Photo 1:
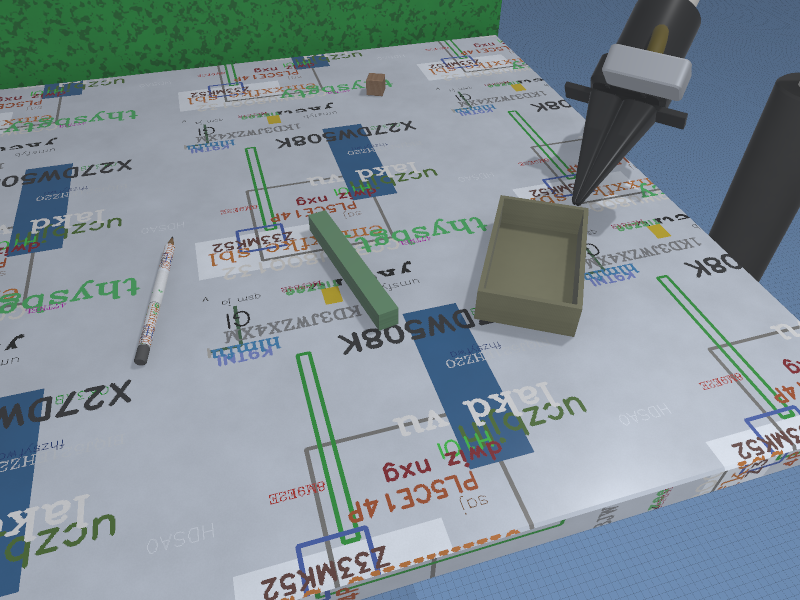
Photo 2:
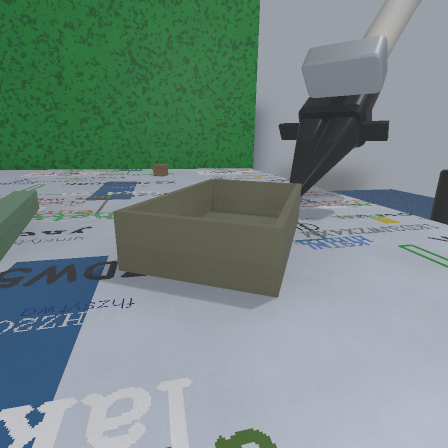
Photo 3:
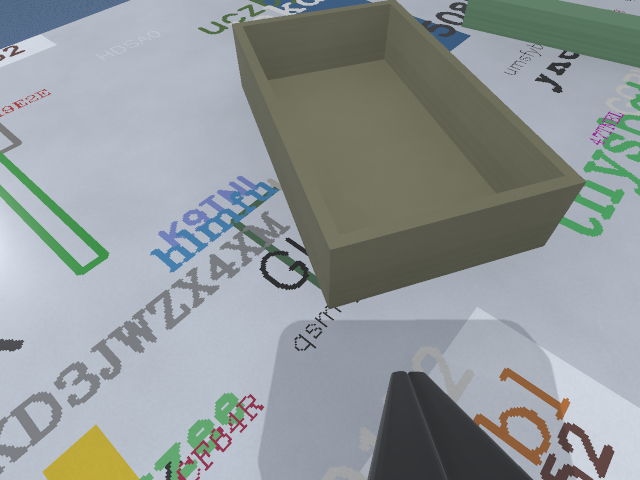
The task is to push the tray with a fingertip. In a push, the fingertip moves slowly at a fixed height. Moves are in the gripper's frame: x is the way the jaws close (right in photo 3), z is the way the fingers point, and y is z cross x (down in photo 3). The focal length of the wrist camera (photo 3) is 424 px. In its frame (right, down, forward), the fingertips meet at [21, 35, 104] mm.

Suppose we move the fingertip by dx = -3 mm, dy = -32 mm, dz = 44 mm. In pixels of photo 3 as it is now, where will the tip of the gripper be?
[377, 217]

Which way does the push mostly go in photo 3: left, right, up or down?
up

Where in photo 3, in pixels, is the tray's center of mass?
[367, 131]

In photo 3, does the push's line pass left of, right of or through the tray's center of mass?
Through it

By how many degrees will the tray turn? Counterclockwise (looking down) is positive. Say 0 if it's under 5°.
0
